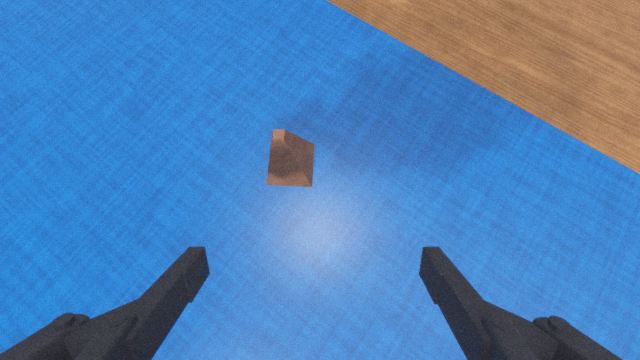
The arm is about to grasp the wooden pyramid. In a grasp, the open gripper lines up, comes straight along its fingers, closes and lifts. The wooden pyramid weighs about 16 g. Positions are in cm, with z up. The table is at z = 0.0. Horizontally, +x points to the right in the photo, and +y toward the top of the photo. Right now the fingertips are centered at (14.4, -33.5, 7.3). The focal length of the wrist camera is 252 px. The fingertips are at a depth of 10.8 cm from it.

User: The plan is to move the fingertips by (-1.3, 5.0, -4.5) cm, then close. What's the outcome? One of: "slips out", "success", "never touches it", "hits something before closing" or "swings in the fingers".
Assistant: never touches it

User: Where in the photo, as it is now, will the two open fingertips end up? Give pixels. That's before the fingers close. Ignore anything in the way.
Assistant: (227, 177) and (366, 176)

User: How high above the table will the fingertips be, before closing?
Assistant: 2.8 cm

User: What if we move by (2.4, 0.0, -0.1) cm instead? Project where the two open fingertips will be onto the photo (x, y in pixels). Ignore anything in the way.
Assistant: (262, 260) and (475, 260)

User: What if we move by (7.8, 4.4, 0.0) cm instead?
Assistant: (383, 162) and (580, 160)

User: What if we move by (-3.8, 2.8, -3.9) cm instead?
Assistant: (180, 209) and (329, 208)
